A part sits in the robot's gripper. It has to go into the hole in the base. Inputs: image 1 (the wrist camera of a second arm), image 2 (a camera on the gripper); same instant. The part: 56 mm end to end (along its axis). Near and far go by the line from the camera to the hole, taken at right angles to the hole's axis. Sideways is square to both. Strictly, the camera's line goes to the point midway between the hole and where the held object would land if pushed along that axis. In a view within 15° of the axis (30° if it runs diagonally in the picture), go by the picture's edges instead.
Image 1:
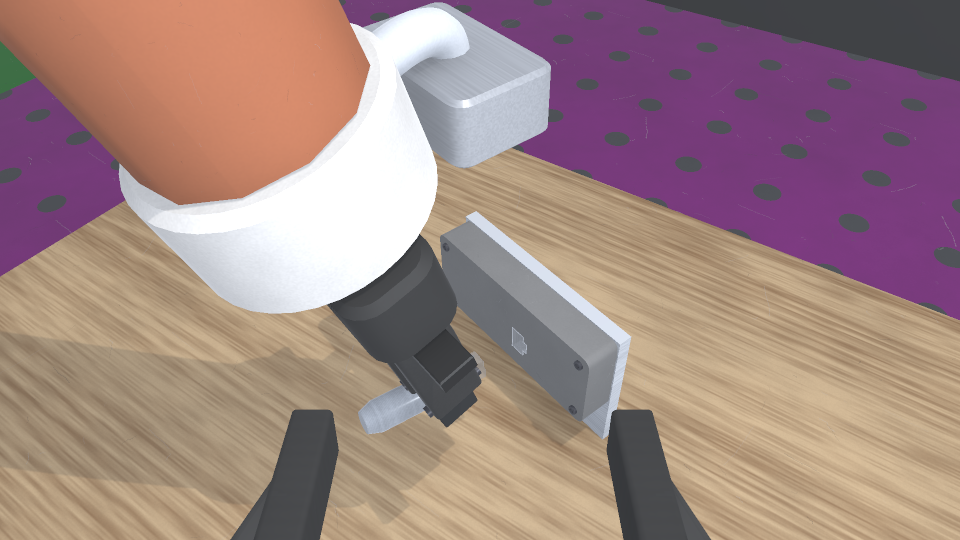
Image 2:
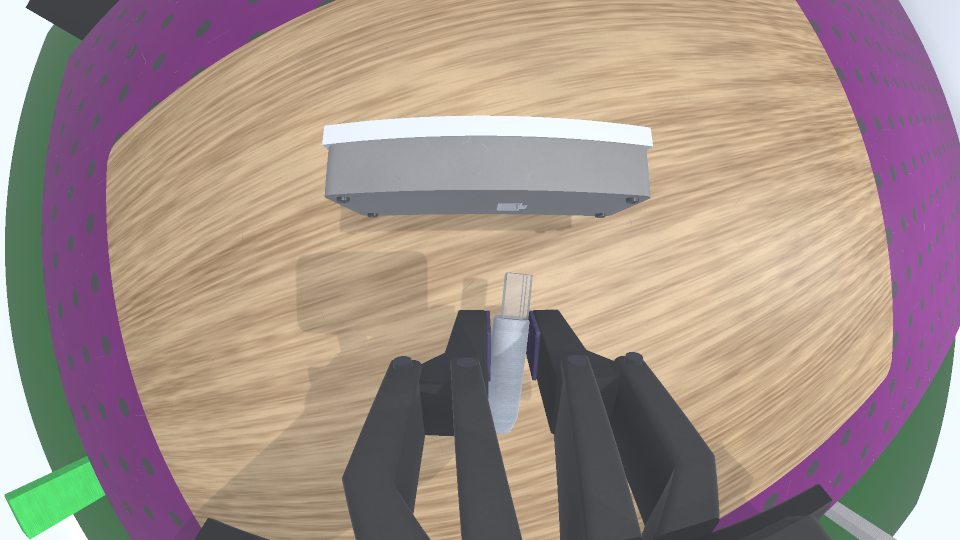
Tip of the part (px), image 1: x=479, y=364
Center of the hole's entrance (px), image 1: x=517, y=341
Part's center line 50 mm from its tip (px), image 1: x=375, y=416
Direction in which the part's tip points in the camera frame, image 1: [0.84, -0.37, 0.39]
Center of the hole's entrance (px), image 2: x=508, y=207
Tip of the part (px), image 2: x=515, y=273
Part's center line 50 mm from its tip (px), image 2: x=500, y=413
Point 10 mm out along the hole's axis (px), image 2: x=508, y=234
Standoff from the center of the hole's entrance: 23.6 mm
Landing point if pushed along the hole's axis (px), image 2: x=515, y=204
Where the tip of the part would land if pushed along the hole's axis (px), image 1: x=520, y=338
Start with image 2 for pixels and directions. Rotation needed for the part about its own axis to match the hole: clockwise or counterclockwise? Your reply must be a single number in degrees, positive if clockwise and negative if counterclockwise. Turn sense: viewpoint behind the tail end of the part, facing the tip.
0
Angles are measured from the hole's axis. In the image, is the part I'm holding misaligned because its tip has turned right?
Yes
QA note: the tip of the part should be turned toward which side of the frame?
Left
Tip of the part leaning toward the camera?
No
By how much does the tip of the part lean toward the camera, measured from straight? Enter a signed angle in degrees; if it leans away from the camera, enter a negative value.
-2°
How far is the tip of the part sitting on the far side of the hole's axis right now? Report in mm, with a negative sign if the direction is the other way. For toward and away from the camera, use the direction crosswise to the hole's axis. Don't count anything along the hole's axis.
-4.0
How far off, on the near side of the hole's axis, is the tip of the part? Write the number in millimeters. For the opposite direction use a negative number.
4.0
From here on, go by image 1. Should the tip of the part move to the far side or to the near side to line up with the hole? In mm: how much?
Far side, 4.6 mm
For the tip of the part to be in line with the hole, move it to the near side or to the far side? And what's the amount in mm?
Far side, 4.6 mm
